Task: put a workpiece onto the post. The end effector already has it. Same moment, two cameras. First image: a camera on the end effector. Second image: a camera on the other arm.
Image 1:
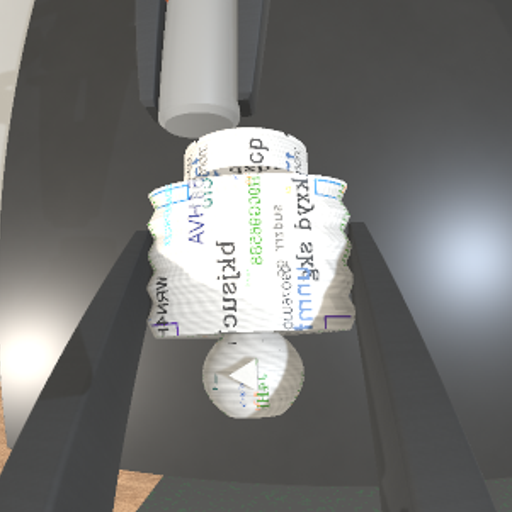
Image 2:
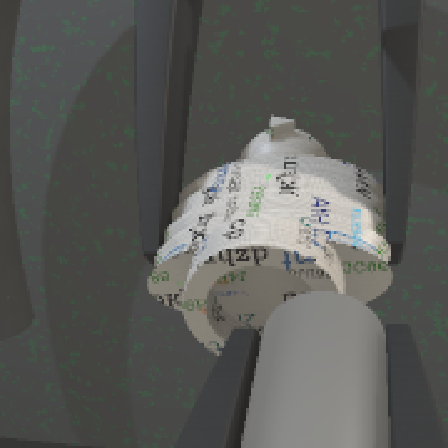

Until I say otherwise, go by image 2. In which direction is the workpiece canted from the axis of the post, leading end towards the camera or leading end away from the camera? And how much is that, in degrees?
6° away

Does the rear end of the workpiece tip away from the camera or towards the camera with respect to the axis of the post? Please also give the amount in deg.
6° towards

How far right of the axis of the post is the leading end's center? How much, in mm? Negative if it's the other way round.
-13.8

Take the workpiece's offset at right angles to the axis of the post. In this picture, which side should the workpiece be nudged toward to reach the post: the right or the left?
It should be nudged toward the right.

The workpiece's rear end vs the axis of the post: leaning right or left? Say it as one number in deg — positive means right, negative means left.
-2

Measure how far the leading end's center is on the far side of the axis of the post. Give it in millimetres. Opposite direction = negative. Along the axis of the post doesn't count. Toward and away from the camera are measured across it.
3.3
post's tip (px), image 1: (198,126)
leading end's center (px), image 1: (245,156)
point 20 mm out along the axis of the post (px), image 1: (198,189)
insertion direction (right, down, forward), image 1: [-0.03, -1.00, 0.08]
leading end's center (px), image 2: (262,312)
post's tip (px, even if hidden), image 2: (324,337)
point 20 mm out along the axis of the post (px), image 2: (329,286)
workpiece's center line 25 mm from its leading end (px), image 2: (272,246)
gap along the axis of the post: 10.4 mm
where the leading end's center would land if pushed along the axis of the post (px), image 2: (256,340)
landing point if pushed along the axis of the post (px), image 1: (245,123)

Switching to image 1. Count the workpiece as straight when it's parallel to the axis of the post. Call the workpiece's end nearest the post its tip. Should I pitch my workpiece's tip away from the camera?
No.

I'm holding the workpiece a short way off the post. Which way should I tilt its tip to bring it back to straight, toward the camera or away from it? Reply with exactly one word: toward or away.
toward
